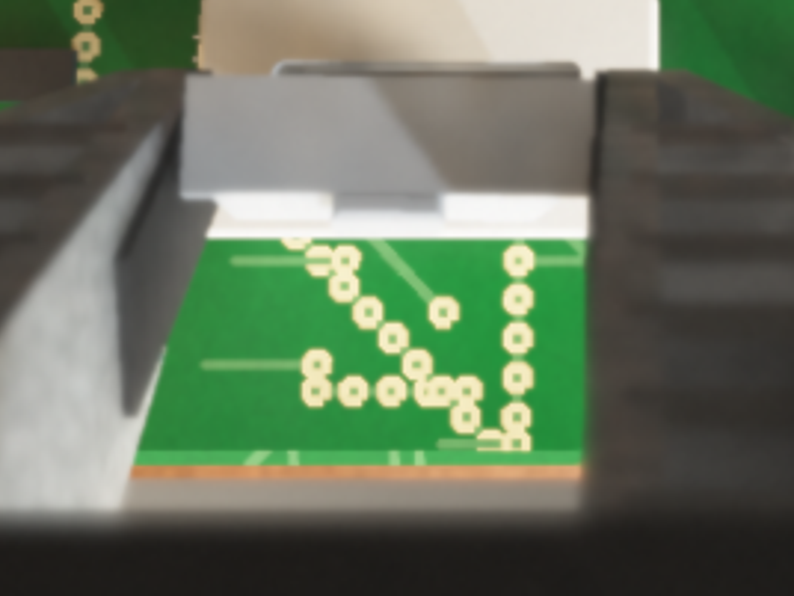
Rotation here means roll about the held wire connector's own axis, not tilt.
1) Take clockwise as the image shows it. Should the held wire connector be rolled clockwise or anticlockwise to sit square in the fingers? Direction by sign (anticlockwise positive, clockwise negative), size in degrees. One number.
0
